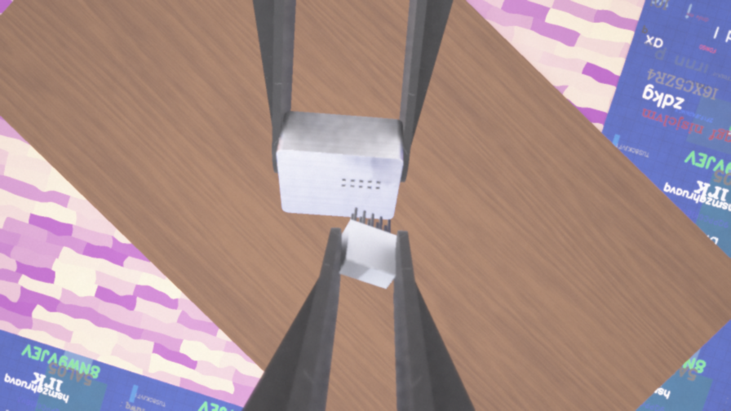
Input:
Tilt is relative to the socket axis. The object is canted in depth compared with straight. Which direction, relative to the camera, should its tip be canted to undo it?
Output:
Toward the camera
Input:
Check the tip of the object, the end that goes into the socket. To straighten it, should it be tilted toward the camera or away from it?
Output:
Toward the camera
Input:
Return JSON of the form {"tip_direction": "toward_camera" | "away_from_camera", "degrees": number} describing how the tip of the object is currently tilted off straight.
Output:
{"tip_direction": "away_from_camera", "degrees": 10}
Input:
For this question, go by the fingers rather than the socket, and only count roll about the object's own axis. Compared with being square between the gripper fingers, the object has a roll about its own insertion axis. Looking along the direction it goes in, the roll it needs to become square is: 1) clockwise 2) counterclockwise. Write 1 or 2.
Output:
2
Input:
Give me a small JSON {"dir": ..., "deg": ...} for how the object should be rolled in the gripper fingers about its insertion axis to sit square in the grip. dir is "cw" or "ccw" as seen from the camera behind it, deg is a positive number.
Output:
{"dir": "ccw", "deg": 22}
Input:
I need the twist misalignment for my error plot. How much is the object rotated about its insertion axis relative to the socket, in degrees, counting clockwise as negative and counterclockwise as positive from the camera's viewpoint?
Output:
-19°
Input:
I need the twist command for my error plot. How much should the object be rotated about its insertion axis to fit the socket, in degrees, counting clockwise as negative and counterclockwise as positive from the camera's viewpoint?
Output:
19°
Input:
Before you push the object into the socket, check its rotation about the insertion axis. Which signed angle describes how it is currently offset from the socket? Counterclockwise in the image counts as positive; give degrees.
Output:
-19°
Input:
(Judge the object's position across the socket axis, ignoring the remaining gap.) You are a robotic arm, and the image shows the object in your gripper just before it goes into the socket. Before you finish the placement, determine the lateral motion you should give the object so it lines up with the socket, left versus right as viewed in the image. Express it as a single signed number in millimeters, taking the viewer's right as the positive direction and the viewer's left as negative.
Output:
-3.3 mm
